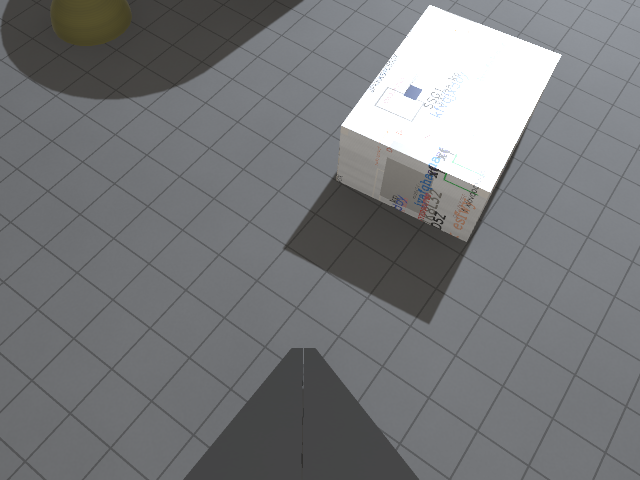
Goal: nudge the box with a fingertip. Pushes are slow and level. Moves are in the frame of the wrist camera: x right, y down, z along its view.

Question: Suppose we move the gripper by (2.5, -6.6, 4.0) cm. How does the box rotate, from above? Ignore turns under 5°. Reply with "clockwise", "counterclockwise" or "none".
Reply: clockwise
